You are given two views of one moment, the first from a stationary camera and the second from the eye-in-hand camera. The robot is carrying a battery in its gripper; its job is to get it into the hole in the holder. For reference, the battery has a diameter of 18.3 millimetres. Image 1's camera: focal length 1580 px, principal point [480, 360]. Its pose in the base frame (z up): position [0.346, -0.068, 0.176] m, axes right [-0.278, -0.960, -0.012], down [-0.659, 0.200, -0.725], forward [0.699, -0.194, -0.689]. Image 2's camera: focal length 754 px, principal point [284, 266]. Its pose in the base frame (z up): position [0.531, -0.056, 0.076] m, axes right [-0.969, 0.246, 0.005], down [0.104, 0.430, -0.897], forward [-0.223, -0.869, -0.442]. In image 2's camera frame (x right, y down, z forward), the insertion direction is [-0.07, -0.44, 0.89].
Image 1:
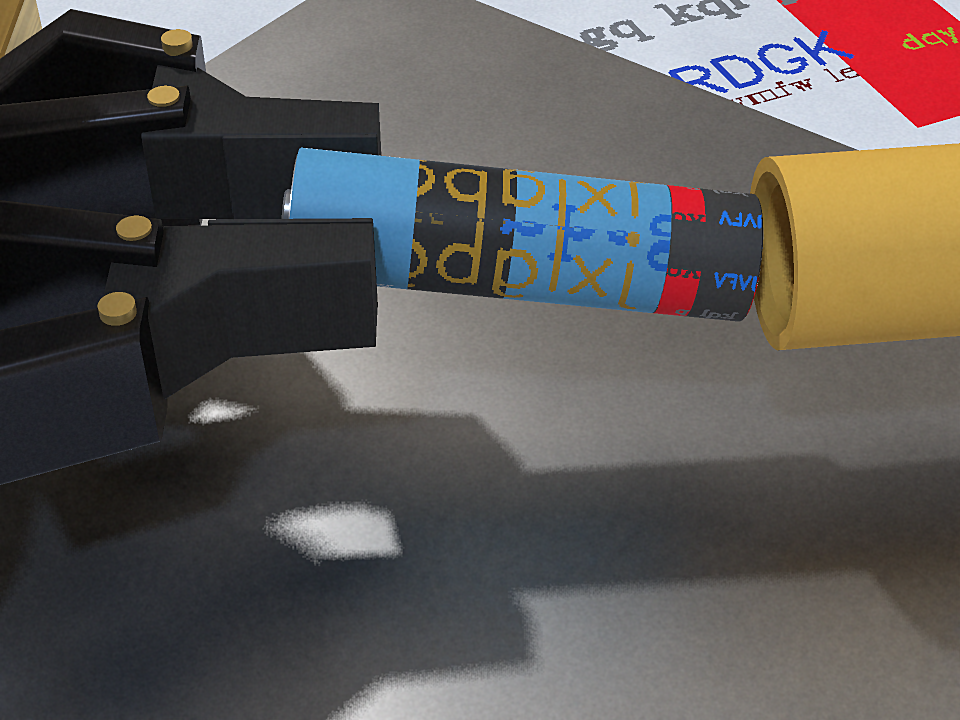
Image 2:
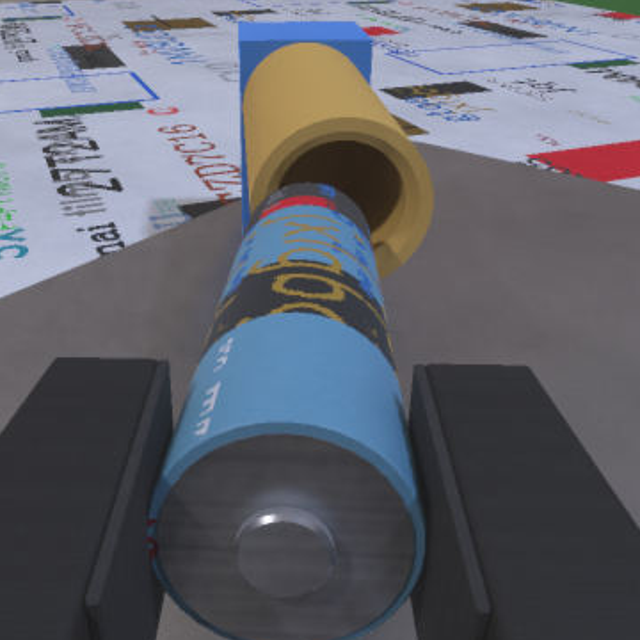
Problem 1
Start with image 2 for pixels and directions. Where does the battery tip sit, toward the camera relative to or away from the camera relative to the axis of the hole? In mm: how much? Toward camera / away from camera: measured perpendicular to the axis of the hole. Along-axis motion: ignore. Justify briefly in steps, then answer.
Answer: Image 2: tip at [307, 243], hole at [342, 207]
Image 1: tip at [748, 258], hole at [771, 254]
Let g be the gap along the axis, d the offset away from image 2's camera, and s the offset to the right in image 2
s ≈ -6.3 mm
In image 2 it looks 3.1 mm out along the axis: 0.4 g + 0.92 d + 0.07 s = 3.1
In image 1 it looks 3.3 mm out along the axis: 0.97 g + 0.1 d - 0.23 s = 3.3
Solving: g = 1.6 mm, d = 3.2 mm
=> Away, 3.2 mm
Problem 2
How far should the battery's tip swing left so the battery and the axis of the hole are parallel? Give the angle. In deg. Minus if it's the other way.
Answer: 4
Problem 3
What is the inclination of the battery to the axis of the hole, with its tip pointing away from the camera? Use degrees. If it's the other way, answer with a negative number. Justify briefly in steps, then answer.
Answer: If it were straight, the battery would be seen about 25° from end-on
It's seen about 17° from end-on
Its rear end leans 25 - 17 = 8° toward the camera, so its tip points away from the camera
=> 8
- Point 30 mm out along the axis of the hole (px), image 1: [556, 270]
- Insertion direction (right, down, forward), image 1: [0.99, -0.08, 0.06]
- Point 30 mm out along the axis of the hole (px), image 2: [379, 310]
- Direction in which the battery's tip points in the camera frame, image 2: [0.05, -0.33, 0.94]
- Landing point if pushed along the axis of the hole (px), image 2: [306, 239]
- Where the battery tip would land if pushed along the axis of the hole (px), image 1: [759, 257]
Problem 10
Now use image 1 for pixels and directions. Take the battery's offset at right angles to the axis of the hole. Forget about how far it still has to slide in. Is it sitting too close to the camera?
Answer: No
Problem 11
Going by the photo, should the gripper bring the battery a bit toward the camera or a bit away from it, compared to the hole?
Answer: A bit toward the camera, 7.0 mm.
